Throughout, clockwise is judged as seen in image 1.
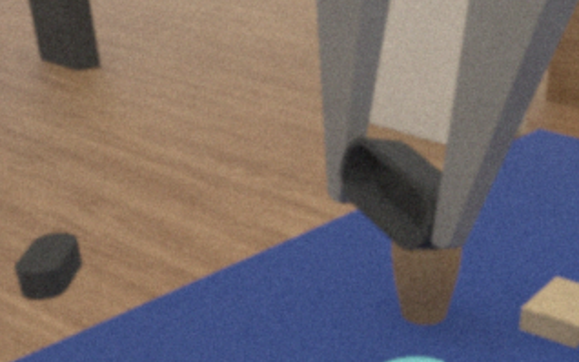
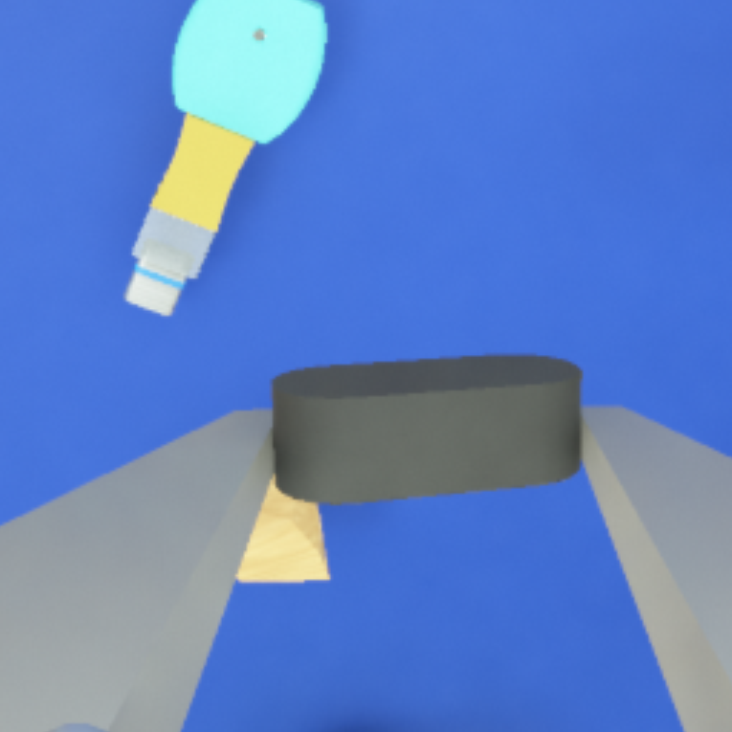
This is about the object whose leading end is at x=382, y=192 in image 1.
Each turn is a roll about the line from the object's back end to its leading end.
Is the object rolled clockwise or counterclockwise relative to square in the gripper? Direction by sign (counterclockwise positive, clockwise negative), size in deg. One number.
-15

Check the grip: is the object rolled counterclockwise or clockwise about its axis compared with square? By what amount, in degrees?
Clockwise, 15°
